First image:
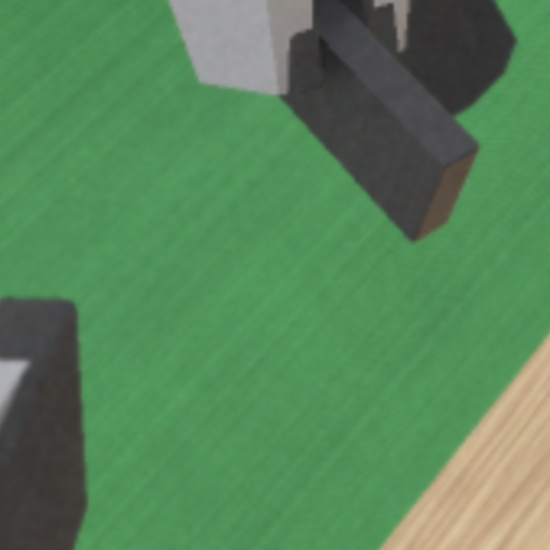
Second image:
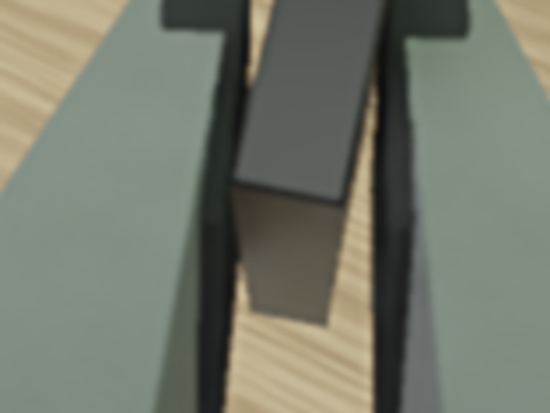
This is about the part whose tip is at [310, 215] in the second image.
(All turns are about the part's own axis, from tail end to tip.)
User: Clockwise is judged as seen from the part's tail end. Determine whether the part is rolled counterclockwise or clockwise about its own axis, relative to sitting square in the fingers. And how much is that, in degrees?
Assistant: 9.9° clockwise
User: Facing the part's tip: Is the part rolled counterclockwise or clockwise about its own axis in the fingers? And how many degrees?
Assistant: 9.9° counterclockwise
